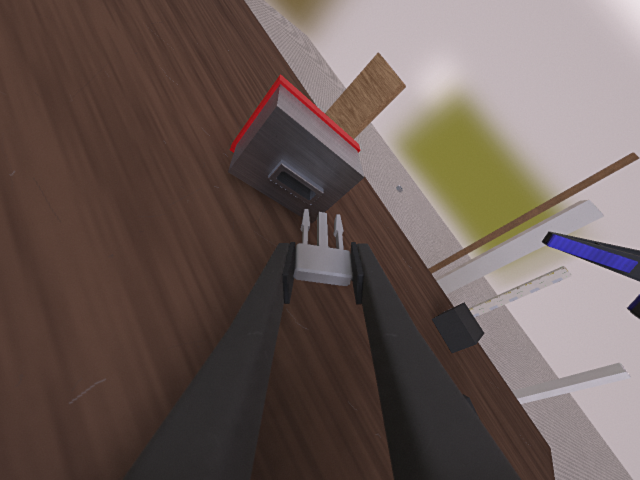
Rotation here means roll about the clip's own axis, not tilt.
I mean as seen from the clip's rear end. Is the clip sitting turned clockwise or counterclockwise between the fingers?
clockwise

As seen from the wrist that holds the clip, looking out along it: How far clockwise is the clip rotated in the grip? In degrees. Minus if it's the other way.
13.2

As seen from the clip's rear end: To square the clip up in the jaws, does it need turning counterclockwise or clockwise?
counterclockwise

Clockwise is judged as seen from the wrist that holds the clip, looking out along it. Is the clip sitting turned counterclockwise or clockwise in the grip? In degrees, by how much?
clockwise, 13.2°
